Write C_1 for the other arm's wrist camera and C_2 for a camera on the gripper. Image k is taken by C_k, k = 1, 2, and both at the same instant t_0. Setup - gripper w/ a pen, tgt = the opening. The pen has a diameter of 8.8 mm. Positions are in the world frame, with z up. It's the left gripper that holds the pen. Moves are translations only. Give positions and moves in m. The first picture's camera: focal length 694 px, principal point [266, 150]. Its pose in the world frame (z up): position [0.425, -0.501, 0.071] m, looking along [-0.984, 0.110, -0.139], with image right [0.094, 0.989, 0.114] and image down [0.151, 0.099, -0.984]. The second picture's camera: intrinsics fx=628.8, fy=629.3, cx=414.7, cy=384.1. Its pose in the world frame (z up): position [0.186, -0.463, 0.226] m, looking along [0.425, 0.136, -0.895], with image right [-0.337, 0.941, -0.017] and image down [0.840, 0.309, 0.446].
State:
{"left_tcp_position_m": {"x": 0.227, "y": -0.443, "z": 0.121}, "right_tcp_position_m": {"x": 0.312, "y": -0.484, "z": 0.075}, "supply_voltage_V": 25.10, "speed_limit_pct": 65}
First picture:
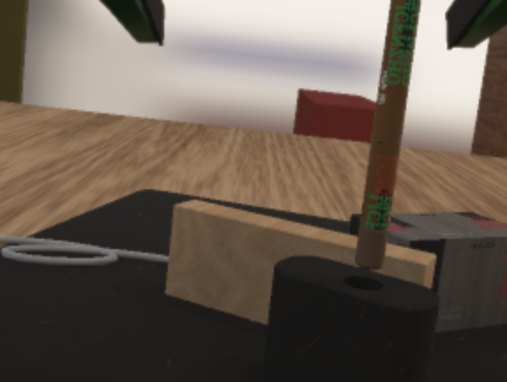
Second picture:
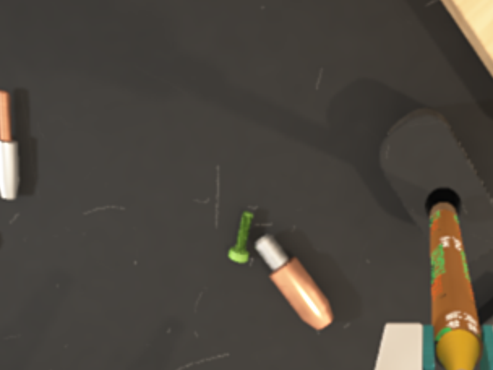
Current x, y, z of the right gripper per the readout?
{"x": 0.312, "y": -0.484, "z": 0.075}
